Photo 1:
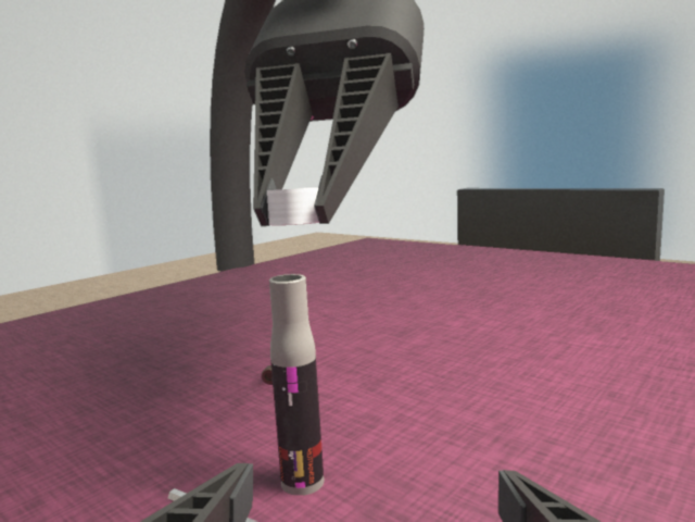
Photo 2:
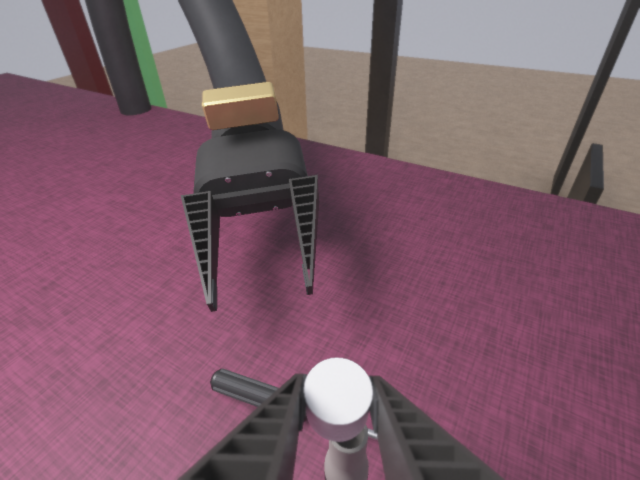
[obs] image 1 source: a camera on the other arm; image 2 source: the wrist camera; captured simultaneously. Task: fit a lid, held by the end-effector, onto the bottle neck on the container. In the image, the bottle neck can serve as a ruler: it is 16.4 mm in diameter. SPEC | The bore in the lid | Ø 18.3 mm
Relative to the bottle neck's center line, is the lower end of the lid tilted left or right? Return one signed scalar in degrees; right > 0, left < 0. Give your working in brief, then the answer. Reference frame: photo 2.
Lower end at [337, 408]
10 mm back along its center line: [337, 395]
If it were straight, that would be at [337, 393]
The difference has a component of 0.5 px right
At about 2.86 px/mm, that's 0.5 / 2.86 = 0.2 mm
Its rear end leans asin(0.2 / 10) = 1° that way, so its lower end points left
So: -1
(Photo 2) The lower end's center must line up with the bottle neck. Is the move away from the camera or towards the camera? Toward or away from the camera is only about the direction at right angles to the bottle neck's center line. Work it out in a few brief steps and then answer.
Photo 2: lower end at [337, 408], bottle neck at [348, 431]
Photo 1: lower end at [295, 223], bottle neck at [287, 278]
Let g be the gap along the axis, d the offset away from photo 2's camera, and s the offset to the right in photo 2
s ≈ -4.7 mm
In photo 2 it looks 7.1 mm out along the axis: 0.41 g + 0.91 d + 0.03 s = 7.1
In photo 1 it looks 23.8 mm out along the axis: 0.98 g - 0.2 d + 0.09 s = 23.8
Solving: g = 24.1 mm, d = -2.9 mm
So: away
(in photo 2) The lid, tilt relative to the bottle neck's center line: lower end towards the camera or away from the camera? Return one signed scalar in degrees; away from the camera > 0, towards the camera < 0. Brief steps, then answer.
Lower end at [337, 408]
10 mm back along its center line: [337, 395]
If it were straight, that would be at [337, 393]
The difference has a component of 1.7 px towards the camera
At about 2.72 px/mm, that's 1.7 / 2.72 = 0.6 mm
Its rear end leans asin(0.6 / 10) = 3° that way, so its lower end points away from the camera
So: 3
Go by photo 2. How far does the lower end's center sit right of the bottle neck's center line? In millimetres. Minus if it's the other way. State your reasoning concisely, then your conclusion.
Lower end at [337, 408], bottle neck at [348, 431]
Gap along the axis ≈ 24.2 mm
Pushed straight on, it lands at [336, 438]
Its miss has a component of 11.5 px left
Scale that way ≈ 2.45 px/mm
Offset = 11.5 / 2.45 = 4.7 mm
So: -4.7
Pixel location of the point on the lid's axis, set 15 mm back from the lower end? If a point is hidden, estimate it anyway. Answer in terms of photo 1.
[293, 189]
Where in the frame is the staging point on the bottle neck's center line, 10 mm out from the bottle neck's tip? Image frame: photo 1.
[285, 256]
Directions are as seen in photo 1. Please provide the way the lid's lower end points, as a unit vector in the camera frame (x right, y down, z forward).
[0.05, 0.99, 0.13]
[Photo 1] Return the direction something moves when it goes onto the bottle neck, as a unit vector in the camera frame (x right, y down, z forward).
[0.05, 0.98, 0.19]
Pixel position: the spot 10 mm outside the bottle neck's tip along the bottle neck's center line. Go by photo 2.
[349, 419]
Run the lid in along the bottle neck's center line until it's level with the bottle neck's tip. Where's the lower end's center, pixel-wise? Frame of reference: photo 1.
[299, 276]
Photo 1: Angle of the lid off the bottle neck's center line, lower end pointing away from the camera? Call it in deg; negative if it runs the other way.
-4
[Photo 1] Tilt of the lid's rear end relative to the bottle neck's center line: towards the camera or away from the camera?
away
